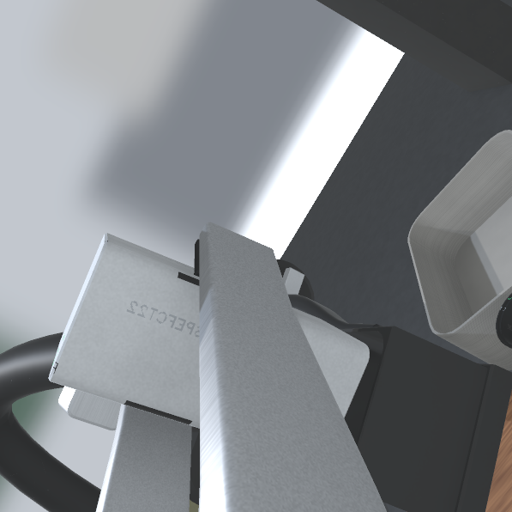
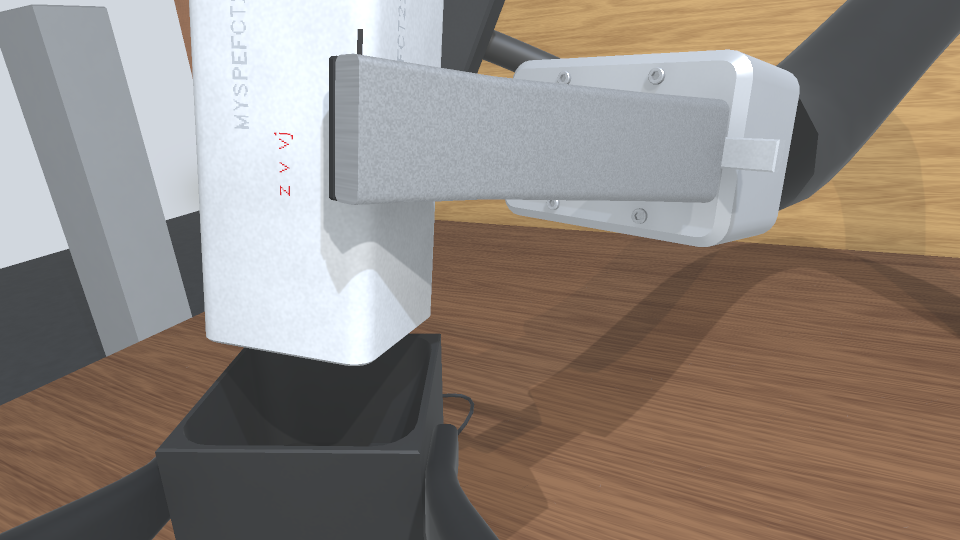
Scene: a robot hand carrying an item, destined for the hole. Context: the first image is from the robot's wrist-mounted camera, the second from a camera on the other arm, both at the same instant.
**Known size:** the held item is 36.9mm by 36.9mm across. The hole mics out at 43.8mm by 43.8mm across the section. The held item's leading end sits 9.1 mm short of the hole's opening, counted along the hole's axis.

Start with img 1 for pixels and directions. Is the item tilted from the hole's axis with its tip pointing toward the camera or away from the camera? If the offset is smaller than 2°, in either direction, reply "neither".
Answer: away
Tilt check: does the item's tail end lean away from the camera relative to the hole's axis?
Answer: no
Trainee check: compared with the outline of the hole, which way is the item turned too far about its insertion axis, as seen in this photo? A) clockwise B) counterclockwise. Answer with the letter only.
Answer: A
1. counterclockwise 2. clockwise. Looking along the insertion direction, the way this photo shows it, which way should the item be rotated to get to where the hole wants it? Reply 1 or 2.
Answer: 1
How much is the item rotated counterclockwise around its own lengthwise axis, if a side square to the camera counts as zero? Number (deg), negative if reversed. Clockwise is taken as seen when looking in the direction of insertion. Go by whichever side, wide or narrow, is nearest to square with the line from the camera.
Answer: -12
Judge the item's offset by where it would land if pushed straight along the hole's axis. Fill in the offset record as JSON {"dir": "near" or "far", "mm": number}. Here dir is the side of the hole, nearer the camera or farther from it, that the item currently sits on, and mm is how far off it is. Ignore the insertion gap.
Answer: {"dir": "near", "mm": 8}
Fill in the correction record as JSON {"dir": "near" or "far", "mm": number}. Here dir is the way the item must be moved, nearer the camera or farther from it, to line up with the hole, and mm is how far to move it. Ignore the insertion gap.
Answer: {"dir": "far", "mm": 8}
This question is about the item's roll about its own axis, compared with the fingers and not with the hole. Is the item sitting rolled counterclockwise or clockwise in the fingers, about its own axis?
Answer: counterclockwise
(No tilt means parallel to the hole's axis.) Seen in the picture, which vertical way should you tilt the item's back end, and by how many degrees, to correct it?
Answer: Up, 3°
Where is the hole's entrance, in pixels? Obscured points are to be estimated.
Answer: [333, 393]
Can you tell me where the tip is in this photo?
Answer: [319, 384]
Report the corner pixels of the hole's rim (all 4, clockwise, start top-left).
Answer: [324, 332], [389, 330], [345, 479], [287, 445]
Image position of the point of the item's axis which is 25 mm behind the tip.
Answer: [249, 359]
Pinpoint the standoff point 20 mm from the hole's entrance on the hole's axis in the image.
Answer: [279, 370]
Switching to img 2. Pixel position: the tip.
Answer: [327, 326]
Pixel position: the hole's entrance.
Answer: [322, 381]
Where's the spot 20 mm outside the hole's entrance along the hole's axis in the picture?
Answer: [313, 294]
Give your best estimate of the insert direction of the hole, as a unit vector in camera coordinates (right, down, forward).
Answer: [0.00, 0.94, 0.34]
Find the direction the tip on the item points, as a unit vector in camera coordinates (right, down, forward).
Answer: [-0.06, 0.97, 0.23]
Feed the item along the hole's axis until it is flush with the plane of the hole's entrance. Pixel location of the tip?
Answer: [331, 362]
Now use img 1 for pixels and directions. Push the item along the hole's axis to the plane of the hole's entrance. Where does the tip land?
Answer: [344, 395]
